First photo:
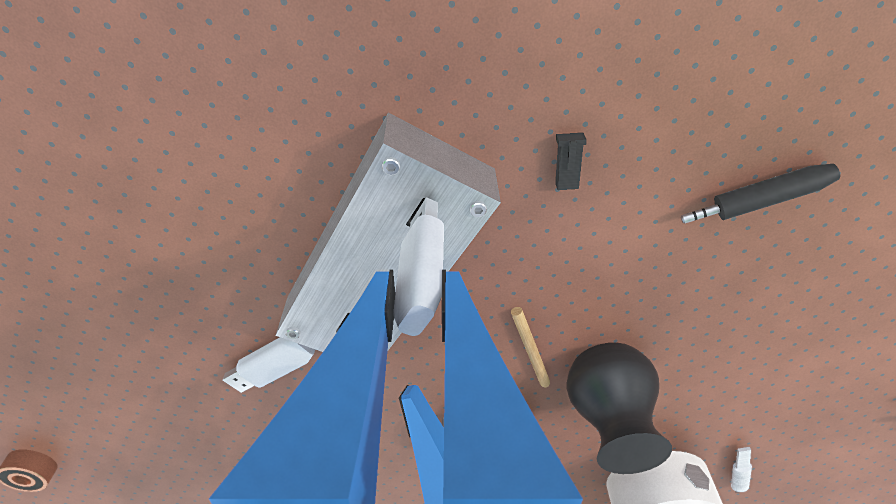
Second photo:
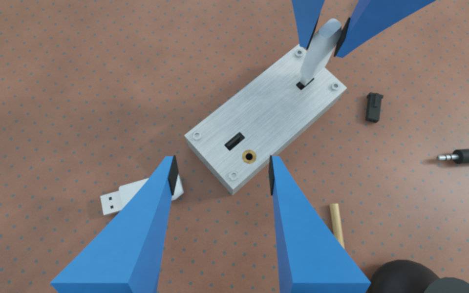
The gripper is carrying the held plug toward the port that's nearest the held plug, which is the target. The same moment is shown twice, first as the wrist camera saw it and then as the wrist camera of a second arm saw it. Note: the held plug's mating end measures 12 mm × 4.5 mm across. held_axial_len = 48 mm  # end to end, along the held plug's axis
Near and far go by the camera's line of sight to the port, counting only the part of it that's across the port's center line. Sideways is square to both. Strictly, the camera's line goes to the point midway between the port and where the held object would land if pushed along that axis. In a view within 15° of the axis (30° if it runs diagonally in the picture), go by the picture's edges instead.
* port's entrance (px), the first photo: [421, 214]
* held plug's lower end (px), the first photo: [424, 212]
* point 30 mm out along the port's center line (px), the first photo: [418, 272]
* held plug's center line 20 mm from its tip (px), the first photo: [421, 251]
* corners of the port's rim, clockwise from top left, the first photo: [423, 197], [437, 204], [418, 231], [405, 224]
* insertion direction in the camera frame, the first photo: [-0.02, -0.63, 0.78]
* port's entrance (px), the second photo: [305, 81]
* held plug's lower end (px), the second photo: [308, 77]
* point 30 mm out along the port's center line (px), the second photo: [318, 53]
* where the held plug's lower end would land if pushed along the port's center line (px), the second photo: [307, 79]
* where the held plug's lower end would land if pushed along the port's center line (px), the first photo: [424, 209]
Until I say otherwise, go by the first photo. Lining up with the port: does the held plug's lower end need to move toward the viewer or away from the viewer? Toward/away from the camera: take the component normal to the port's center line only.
away
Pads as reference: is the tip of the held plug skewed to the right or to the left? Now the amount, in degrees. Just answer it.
right, 1 degree
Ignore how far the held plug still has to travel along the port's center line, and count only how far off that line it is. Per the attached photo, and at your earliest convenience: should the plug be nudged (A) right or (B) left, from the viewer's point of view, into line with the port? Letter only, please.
B
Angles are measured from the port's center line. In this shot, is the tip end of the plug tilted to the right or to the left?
It's tilted to the right.
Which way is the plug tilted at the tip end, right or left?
Right
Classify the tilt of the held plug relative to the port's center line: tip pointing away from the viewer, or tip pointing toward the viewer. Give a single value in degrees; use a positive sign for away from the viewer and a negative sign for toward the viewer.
-2
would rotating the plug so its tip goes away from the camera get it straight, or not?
yes
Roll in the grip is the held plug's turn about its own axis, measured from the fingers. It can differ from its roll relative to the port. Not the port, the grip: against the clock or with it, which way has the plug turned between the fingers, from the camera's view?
with
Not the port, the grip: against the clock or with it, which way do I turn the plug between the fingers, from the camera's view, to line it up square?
against
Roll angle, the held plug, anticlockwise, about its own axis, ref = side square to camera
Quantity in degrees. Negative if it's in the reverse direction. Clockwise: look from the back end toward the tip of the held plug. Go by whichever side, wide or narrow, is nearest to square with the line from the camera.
-23
